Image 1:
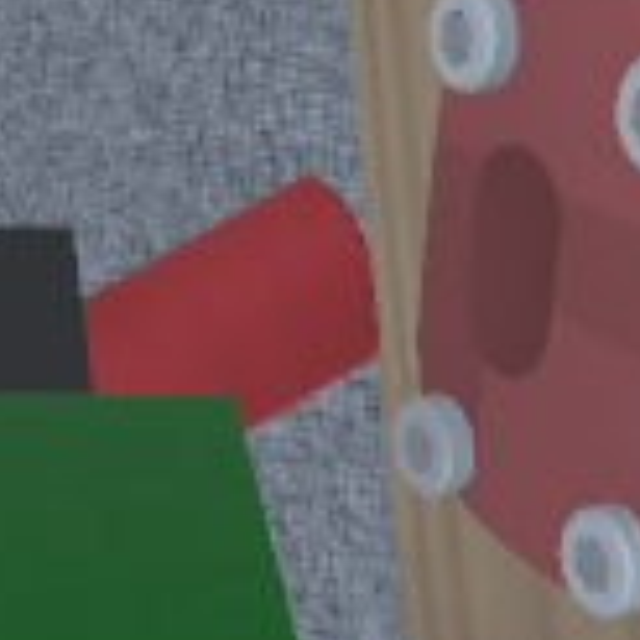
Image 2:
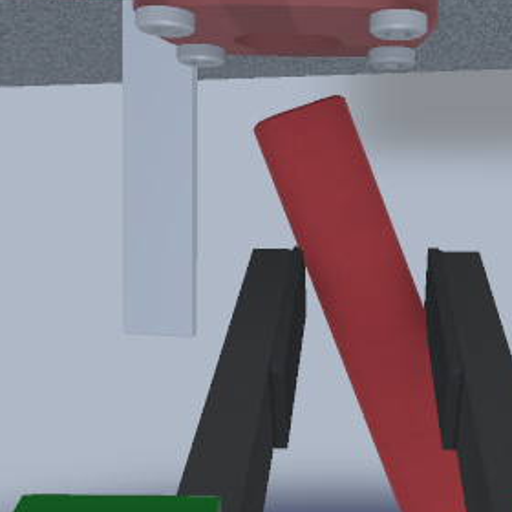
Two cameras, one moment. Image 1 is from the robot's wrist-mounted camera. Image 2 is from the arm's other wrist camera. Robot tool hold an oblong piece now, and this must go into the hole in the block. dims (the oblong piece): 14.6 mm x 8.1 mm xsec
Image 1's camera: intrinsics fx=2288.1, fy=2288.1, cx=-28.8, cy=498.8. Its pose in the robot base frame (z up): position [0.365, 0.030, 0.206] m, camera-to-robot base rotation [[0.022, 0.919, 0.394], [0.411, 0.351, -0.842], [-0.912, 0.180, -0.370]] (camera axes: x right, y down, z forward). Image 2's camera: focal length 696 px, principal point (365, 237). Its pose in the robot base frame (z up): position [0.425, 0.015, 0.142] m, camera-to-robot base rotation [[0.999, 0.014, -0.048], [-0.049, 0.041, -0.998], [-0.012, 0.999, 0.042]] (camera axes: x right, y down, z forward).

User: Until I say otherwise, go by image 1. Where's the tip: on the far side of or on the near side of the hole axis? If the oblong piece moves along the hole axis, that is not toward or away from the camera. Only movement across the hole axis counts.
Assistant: far side
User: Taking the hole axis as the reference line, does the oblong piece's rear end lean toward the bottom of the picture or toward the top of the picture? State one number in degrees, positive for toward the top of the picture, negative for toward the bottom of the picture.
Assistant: -19
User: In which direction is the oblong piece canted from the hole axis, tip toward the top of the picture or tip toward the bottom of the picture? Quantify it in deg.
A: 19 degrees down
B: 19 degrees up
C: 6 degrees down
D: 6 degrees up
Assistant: B
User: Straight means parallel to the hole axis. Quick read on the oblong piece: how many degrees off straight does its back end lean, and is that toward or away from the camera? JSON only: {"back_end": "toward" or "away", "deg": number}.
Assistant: {"back_end": "away", "deg": 10}
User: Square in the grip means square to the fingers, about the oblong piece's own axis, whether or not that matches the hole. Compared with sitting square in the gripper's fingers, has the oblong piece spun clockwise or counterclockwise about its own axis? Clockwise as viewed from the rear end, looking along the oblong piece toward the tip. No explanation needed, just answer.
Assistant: clockwise
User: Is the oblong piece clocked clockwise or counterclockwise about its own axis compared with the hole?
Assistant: clockwise
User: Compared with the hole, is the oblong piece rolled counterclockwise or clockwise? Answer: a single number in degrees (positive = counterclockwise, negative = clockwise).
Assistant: -14
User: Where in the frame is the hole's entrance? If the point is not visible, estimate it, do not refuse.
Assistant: (511, 262)
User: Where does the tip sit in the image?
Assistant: (342, 265)
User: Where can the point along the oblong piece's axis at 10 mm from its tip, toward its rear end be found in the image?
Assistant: (212, 340)
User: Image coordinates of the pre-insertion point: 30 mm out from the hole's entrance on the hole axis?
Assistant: (86, 335)
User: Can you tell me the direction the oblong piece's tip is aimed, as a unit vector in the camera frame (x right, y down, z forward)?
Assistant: [0.85, -0.49, 0.17]
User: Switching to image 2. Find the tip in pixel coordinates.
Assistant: (297, 110)
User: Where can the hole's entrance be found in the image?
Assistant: (288, 42)
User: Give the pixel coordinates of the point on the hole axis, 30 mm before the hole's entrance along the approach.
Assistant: (287, 256)
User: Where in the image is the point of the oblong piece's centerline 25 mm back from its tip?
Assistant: (357, 267)
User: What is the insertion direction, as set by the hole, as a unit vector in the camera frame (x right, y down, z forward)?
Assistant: [0.01, -1.00, -0.04]
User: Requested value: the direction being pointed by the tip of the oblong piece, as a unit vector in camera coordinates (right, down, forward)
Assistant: [-0.35, -0.93, -0.06]
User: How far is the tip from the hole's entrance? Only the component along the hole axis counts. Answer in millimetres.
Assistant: 8.7 mm
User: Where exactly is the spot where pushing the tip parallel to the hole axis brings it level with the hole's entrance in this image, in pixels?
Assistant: (298, 51)
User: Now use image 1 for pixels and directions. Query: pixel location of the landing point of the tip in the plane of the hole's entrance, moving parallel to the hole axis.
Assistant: (456, 246)
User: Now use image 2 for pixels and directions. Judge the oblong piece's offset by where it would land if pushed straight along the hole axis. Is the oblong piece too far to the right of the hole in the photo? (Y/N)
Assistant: Y
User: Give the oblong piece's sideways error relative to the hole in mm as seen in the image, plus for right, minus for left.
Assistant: +1.4 mm
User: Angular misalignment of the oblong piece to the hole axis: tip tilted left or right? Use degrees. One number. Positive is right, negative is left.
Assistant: -21
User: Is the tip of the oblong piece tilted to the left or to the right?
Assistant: The tip is tilted to the left.
